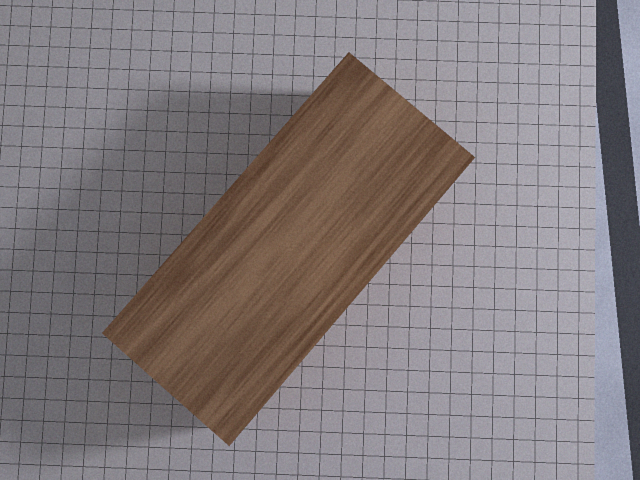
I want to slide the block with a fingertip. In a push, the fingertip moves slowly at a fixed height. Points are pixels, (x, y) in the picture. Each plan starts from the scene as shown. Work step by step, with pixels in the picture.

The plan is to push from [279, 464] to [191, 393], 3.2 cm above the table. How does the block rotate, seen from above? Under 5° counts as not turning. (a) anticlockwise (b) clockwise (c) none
Center of mass: [293, 248]
Looking along the push, its line passes 6.2 cm left of the center of mass.
Pushing on the left turns it clockwise.
Answer: b

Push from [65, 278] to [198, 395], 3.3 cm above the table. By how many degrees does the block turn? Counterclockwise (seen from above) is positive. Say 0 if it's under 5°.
Center of mass: [293, 248]
Looking along the push, its line passes 6.0 cm right of the center of mass.
Pushing on the right turns it counterclockwise.
Answer: 29
